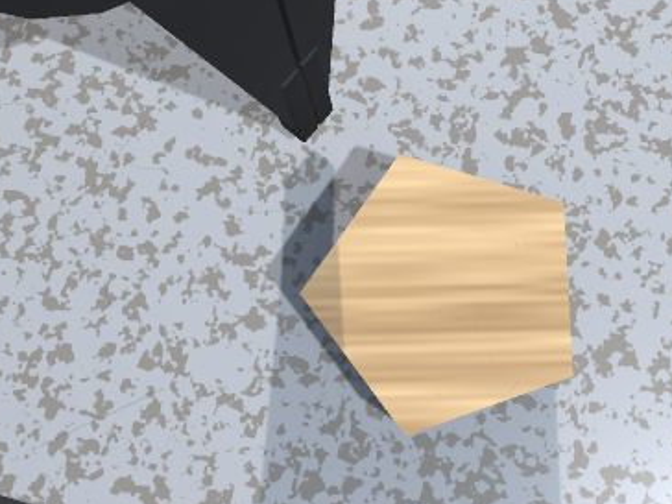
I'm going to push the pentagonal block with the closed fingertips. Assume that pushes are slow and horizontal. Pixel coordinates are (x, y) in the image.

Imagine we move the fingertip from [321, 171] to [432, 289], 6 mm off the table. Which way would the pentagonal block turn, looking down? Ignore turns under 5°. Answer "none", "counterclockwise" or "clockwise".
none
